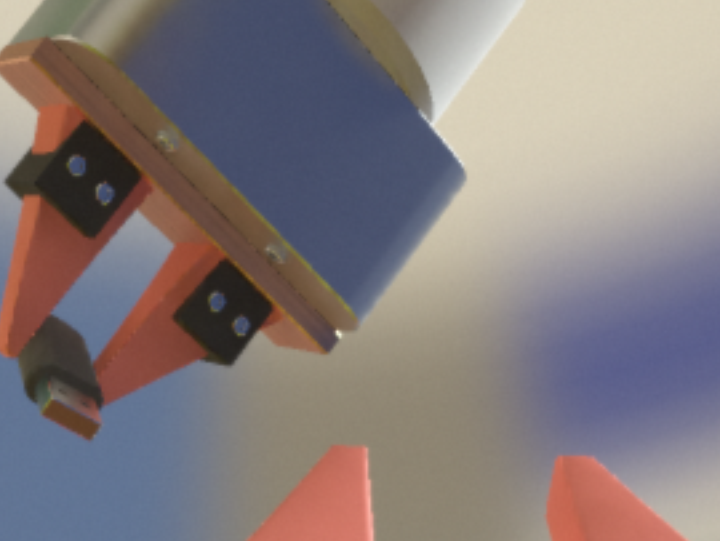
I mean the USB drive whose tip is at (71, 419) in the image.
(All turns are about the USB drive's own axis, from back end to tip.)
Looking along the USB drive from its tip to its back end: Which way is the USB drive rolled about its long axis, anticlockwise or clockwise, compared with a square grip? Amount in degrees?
12° anticlockwise
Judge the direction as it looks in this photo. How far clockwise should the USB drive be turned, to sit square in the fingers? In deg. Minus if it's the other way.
+12
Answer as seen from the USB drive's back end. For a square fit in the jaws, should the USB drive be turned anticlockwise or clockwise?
anticlockwise
